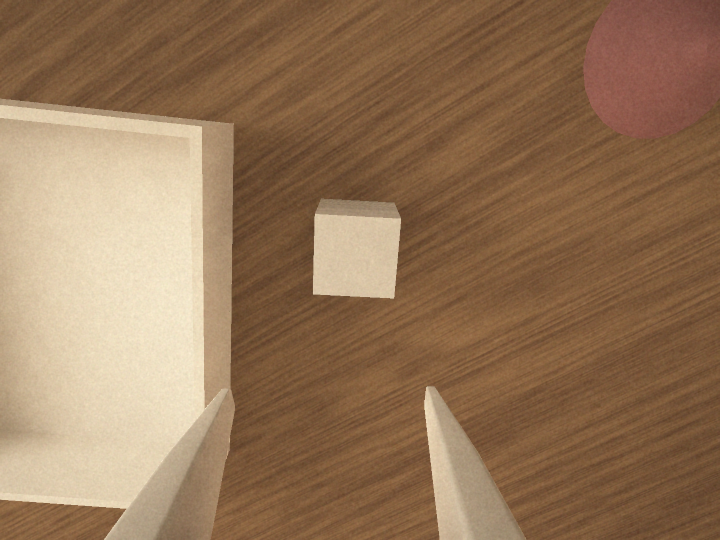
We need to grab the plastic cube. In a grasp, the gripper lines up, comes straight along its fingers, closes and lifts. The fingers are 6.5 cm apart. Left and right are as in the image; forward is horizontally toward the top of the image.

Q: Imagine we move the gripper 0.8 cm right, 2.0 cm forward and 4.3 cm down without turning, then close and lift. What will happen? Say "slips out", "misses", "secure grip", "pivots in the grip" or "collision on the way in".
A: slips out
